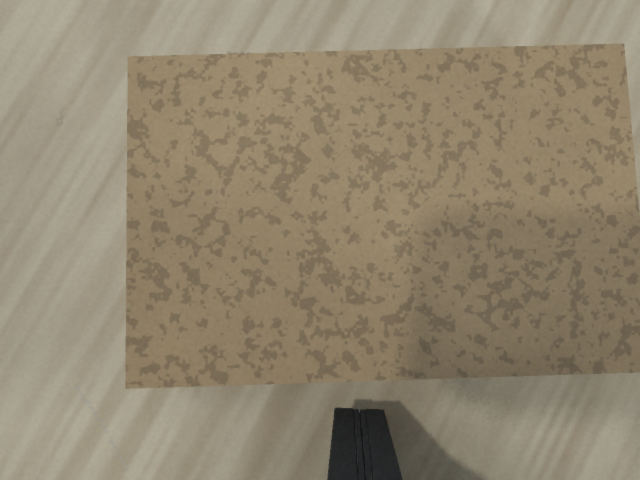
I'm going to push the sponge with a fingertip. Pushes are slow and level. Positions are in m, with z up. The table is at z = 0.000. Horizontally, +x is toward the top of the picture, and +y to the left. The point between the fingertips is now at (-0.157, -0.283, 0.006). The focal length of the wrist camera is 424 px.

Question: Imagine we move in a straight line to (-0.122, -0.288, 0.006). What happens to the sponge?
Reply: It slides along with almost no turn.
